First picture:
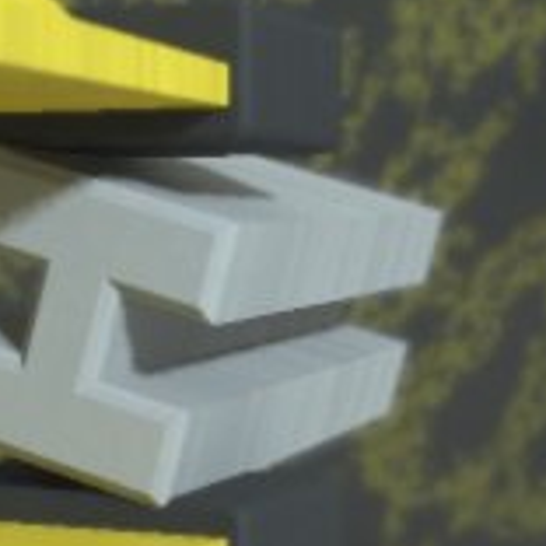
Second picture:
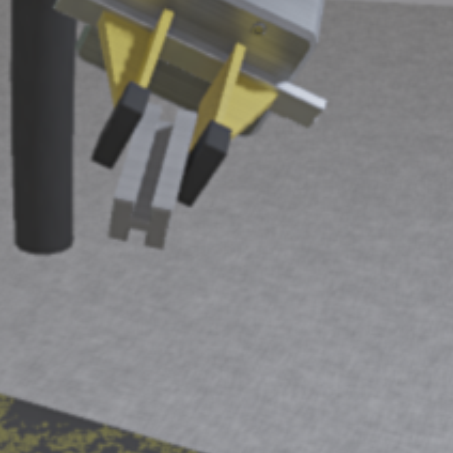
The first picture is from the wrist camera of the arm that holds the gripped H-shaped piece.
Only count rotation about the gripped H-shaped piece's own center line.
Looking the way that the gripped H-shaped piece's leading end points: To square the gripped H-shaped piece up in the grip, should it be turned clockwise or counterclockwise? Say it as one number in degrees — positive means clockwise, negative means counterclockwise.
-16.1

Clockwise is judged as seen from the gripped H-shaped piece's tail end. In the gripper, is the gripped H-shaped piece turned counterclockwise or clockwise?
clockwise

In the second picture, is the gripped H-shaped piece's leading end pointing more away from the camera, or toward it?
toward

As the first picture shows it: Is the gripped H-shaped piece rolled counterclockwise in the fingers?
no

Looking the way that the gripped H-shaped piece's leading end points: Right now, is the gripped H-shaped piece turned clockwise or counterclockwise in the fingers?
clockwise
